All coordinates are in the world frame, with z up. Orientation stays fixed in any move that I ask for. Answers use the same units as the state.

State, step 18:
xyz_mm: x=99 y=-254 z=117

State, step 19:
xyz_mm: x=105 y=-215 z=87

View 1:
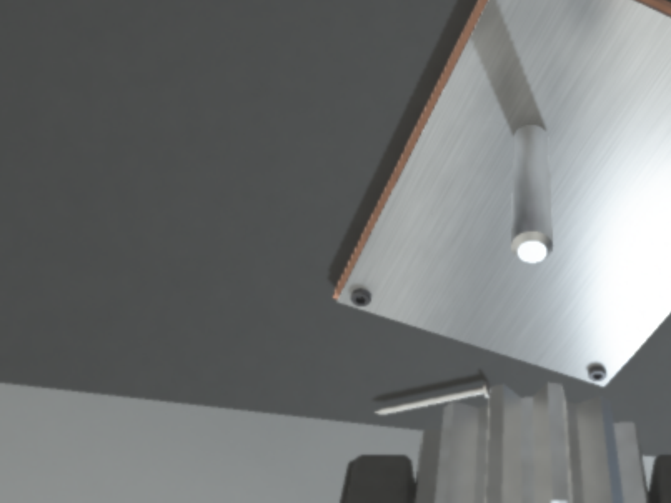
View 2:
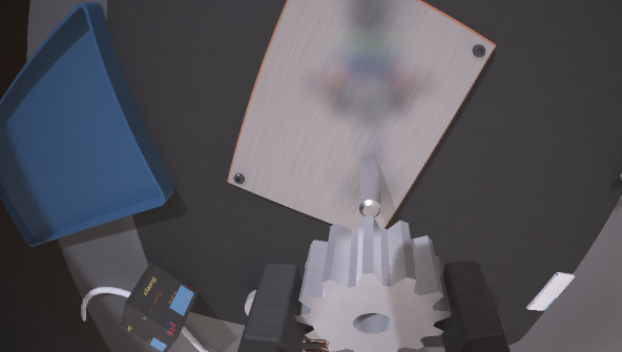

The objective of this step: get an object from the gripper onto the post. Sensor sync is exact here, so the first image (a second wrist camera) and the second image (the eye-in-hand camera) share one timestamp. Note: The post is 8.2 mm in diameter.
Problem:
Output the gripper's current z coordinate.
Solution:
87

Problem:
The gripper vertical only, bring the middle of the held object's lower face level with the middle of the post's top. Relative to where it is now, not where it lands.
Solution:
x=0 y=0 z=-36

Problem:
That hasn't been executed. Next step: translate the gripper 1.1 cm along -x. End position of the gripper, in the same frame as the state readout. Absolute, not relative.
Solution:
x=94 y=-215 z=87

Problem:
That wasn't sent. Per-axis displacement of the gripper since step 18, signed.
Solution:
x=6 y=39 z=-30
